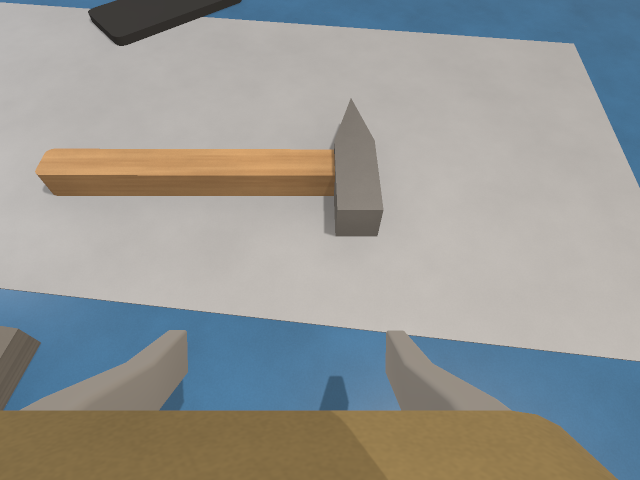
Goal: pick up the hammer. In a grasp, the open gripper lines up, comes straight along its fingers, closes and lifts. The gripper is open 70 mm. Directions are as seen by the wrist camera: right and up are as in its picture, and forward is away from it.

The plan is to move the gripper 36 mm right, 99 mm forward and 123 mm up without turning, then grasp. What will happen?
The fingers miss it, and close on air.

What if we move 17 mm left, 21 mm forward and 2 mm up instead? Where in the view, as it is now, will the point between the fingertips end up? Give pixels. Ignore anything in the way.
[250, 333]

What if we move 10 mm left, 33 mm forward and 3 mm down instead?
[271, 338]

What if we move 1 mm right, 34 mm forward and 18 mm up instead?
[295, 288]

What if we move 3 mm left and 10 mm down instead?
[277, 379]
